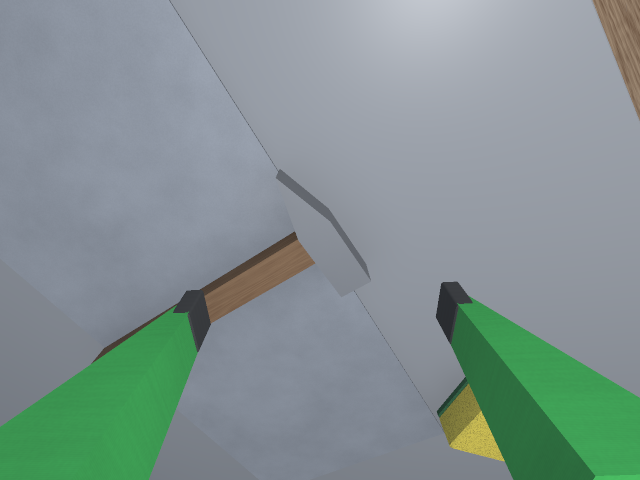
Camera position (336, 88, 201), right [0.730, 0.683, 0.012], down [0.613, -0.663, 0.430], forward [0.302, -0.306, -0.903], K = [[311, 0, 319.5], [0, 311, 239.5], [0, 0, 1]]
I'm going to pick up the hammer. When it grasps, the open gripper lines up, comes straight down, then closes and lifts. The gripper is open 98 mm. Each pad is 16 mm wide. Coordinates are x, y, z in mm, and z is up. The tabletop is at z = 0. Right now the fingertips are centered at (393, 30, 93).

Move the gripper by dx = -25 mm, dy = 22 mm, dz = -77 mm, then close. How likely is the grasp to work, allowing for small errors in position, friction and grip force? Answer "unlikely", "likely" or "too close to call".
too close to call

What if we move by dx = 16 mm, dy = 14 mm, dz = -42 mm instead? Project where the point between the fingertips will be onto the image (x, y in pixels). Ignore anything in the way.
(360, 257)

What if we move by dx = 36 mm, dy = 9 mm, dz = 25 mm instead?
(408, 383)

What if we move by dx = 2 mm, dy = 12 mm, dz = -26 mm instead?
(341, 259)

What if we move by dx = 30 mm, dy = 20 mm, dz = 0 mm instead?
(404, 314)
